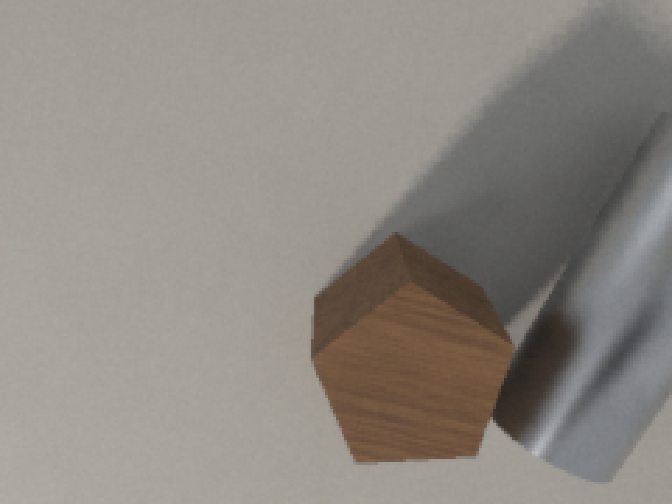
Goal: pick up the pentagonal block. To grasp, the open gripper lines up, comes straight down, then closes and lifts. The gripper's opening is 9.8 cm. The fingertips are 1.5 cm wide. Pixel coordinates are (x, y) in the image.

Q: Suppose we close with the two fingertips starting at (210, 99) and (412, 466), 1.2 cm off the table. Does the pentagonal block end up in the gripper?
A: Yes.
